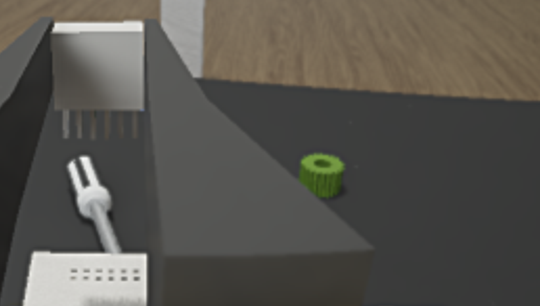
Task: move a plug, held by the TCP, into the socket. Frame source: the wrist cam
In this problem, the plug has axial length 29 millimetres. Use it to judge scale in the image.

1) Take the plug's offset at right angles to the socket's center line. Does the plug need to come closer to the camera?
Yes.
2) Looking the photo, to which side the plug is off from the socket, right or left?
Left
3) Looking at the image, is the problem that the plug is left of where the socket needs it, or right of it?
It's left of it.
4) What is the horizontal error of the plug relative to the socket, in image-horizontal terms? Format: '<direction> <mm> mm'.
left 1 mm
